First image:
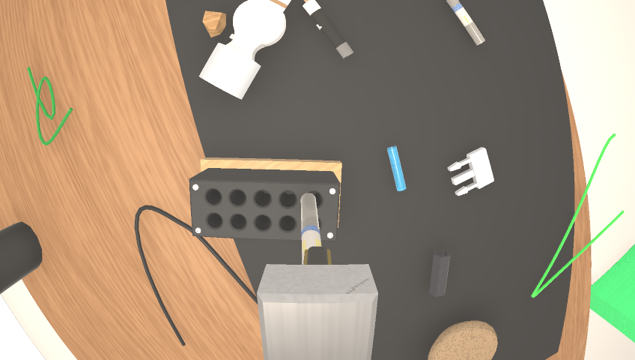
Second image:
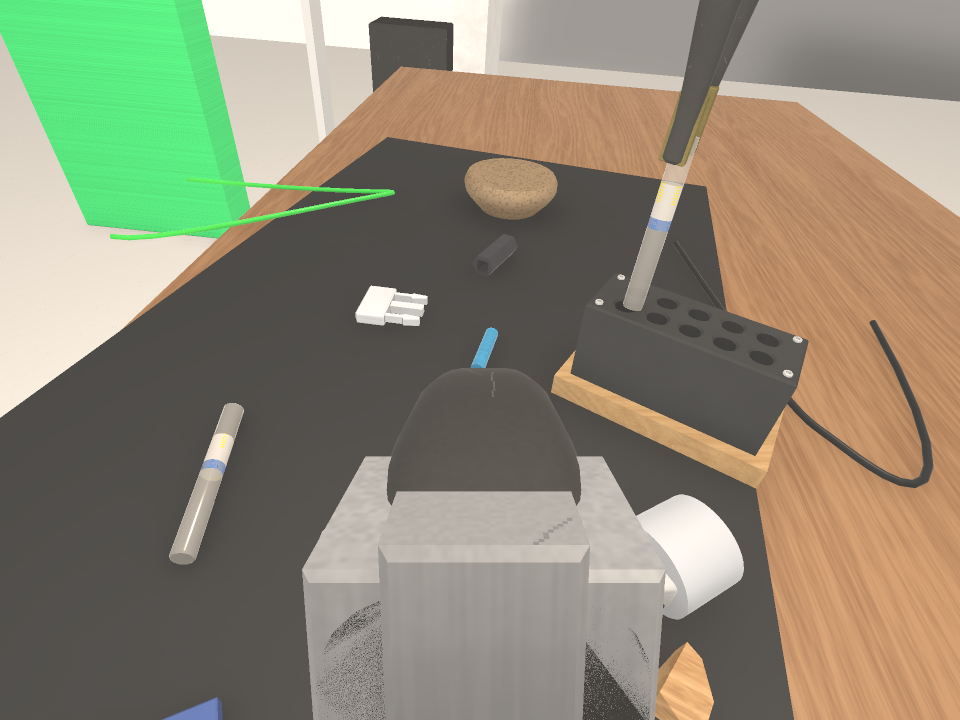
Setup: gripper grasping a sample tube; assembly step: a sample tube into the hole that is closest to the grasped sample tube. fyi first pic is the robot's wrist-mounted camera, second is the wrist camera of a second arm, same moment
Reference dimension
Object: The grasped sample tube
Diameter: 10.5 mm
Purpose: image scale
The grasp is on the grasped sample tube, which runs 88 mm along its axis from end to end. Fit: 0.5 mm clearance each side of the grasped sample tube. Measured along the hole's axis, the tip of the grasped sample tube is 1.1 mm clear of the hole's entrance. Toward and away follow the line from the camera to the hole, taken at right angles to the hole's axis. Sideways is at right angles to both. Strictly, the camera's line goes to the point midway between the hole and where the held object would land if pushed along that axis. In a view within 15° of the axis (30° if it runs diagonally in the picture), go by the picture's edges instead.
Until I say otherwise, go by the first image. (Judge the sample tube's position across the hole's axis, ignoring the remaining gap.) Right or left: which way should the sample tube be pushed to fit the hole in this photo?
It should be pushed to the right.
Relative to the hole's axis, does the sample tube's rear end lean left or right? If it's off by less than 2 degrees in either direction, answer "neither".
neither
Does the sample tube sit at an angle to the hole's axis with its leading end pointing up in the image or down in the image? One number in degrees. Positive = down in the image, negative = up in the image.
-11.4
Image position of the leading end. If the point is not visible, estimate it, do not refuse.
x=308, y=199
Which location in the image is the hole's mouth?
x=313, y=200
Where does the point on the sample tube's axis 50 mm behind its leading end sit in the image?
x=311, y=238
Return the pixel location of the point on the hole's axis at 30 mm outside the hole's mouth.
x=315, y=213
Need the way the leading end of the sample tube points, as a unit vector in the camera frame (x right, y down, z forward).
[-0.06, -0.38, 0.92]
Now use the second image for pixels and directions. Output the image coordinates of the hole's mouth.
x=625, y=305
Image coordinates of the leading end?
x=632, y=307
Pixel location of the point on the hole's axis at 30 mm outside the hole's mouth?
x=639, y=257
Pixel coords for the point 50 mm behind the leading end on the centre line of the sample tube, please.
x=661, y=216
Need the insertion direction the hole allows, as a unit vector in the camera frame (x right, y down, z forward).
[-0.06, 0.77, 0.63]
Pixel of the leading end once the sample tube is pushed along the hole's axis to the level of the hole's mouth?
x=631, y=308
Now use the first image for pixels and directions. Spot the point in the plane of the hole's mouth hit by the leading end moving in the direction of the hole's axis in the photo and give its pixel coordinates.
x=308, y=198
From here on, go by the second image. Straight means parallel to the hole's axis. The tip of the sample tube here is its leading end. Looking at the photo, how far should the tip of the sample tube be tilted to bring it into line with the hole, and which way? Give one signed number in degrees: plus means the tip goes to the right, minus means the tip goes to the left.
1.7°
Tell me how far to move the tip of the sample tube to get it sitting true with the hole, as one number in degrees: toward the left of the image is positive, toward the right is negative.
-1.7°
